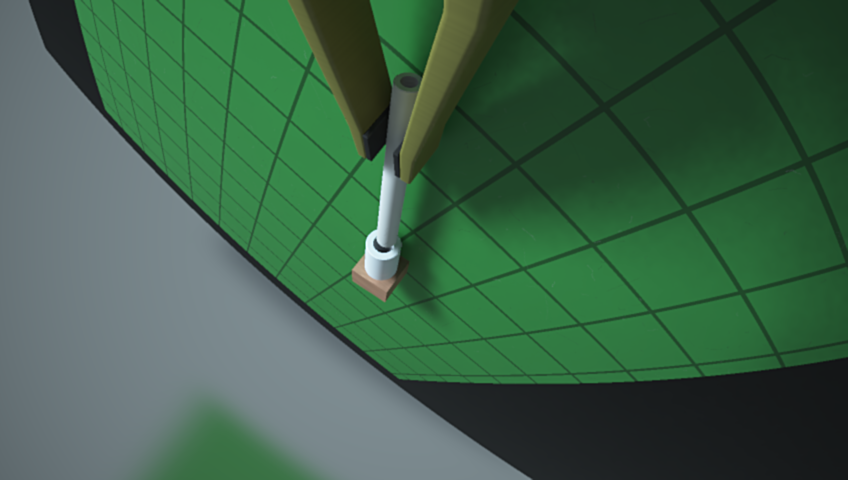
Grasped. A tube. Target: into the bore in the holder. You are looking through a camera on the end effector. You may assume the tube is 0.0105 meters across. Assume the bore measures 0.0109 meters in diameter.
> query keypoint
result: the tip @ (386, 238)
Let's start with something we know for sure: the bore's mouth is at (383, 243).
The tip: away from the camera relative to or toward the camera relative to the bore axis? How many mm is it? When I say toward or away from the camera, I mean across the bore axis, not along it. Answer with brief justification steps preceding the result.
Tip at (386, 238), bore at (383, 243)
Gap along the axis ≈ 7.2 mm
Pushed straight in, it lands at (385, 245)
Its miss has a component of 1.1 px toward the camera
Scale that way ≈ 1.65 px/mm
Offset = 1.1 / 1.65 = 0.7 mm
=> Toward, 0.7 mm
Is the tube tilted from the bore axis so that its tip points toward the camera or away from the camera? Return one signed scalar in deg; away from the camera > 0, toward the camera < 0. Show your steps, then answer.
If it were straight, the tube would be seen about 29° from end-on
It's seen about 29° from end-on
Its rear end leans 29 - 29 = 0°
=> 0
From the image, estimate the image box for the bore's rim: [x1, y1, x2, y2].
[373, 234, 393, 252]
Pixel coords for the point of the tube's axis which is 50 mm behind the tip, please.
(394, 180)
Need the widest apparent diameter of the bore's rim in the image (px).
20 px
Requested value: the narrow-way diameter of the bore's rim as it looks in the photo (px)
18 px
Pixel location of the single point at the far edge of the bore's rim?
(384, 234)
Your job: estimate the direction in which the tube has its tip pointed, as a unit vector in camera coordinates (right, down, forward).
[-0.13, 0.50, 0.86]
